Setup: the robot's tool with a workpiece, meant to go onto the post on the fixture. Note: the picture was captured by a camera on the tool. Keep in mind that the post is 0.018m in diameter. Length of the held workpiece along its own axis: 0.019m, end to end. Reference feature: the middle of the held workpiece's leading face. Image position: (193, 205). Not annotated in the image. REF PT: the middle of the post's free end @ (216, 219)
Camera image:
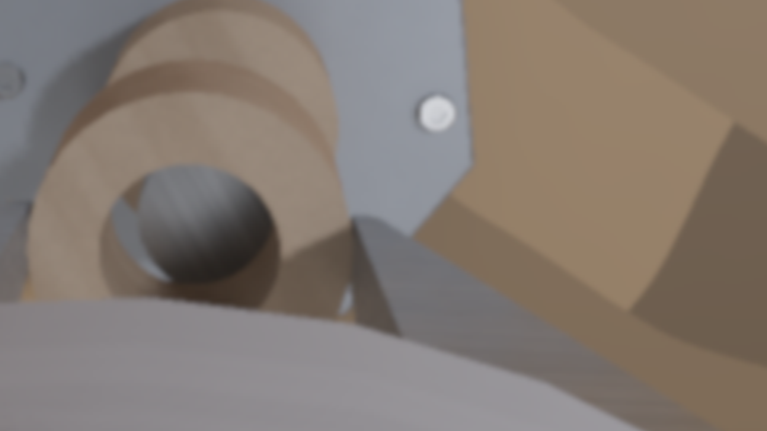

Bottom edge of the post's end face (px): (215, 294)
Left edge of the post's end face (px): (137, 218)
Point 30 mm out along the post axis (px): (213, 299)
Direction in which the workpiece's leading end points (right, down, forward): [0.04, -0.32, 0.95]
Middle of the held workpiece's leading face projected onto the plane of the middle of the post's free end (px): (193, 202)

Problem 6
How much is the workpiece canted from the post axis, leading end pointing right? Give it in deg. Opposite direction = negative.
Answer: 0.0

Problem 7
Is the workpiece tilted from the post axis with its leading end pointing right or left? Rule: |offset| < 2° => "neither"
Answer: neither

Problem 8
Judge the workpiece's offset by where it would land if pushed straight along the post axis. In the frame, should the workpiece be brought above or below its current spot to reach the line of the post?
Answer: Below
